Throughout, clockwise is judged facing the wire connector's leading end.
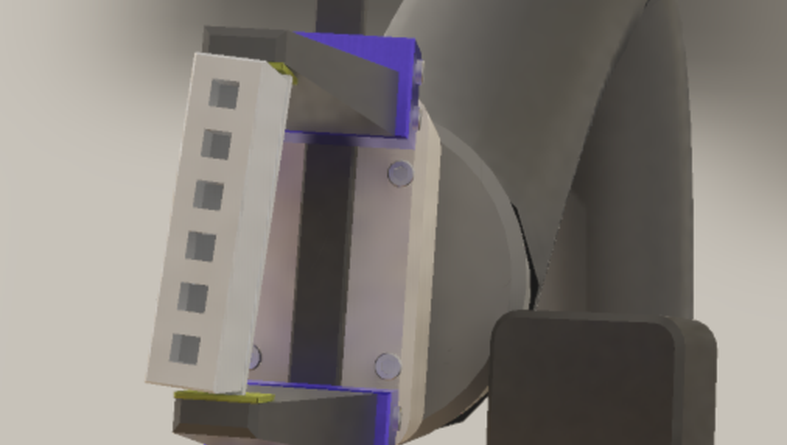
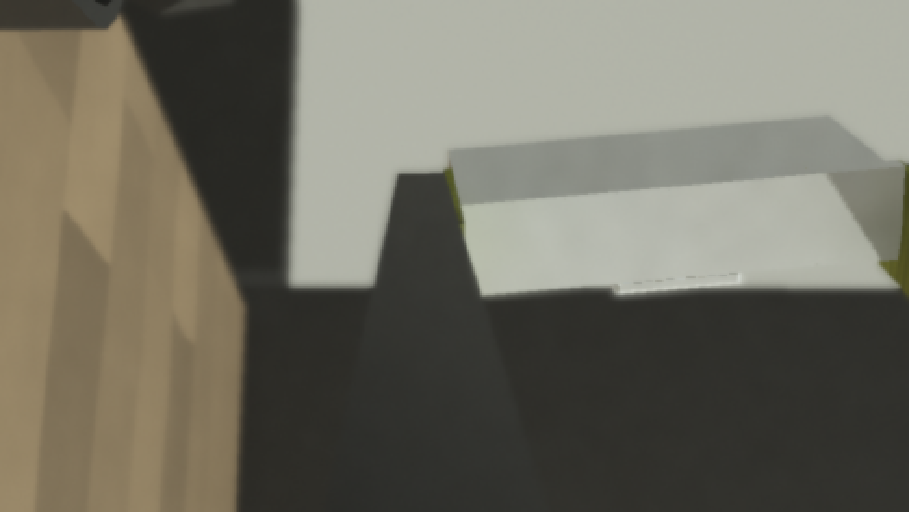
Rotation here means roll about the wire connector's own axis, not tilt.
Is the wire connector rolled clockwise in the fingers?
yes
